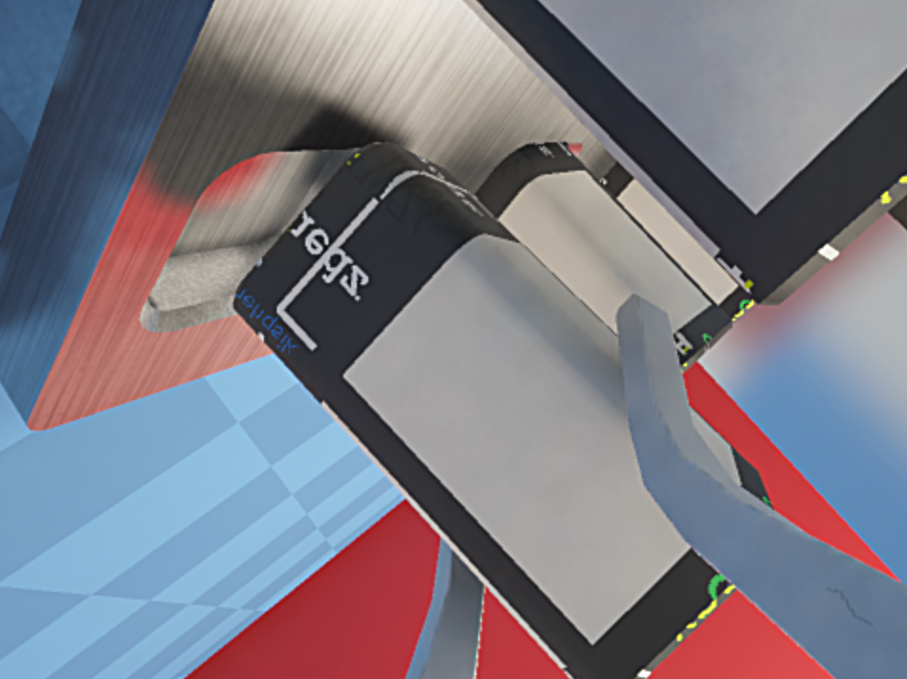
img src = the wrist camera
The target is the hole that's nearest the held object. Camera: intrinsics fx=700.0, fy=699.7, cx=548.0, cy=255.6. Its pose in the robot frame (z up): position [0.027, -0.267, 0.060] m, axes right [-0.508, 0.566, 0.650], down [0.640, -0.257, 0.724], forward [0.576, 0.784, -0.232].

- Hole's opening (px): (282, 238)
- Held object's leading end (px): (347, 229)
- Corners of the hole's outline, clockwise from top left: (231, 167), (403, 157), (317, 286), (145, 330)
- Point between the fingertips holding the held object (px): (548, 395)
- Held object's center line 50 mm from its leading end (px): (644, 533)
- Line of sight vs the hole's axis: 62°
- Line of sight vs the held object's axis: 67°
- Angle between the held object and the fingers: 59°
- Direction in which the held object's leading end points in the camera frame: [-0.71, -0.68, 0.17]
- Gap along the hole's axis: 6.4 mm
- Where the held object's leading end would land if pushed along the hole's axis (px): (317, 192)
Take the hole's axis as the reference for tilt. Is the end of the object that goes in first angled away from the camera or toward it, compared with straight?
toward
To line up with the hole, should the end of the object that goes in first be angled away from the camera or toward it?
away
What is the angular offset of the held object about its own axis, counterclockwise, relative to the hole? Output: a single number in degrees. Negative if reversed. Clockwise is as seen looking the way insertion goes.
-21
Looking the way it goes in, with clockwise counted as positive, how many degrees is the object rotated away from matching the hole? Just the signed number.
+21
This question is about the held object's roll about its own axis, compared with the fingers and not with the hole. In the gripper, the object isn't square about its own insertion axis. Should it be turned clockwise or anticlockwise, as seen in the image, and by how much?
anticlockwise, 21°
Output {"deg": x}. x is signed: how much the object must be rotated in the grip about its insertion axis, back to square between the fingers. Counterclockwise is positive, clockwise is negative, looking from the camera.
{"deg": 21}
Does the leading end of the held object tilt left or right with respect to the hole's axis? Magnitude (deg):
Left, 5°
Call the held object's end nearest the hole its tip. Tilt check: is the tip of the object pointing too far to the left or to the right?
left
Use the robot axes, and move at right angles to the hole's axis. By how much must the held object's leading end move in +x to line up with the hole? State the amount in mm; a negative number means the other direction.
7.9
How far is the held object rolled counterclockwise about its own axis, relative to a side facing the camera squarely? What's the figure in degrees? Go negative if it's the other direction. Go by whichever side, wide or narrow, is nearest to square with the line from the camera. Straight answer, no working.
16
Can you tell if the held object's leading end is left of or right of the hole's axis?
Right
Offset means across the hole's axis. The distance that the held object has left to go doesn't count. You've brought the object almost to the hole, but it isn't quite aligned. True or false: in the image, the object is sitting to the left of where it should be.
False
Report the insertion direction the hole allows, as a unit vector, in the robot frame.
[0.00, 0.00, -1.00]
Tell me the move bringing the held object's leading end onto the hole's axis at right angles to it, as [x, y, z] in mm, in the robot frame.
[7.9, -2.4, 0.0]
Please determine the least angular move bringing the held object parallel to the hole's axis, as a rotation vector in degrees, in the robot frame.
[5, 1, 0]
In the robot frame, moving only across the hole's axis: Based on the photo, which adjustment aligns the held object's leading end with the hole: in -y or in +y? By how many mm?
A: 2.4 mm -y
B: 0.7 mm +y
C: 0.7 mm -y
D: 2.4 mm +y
A
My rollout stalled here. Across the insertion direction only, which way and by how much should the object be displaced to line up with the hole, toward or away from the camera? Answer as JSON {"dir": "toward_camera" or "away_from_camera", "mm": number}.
{"dir": "away_from_camera", "mm": 4.6}
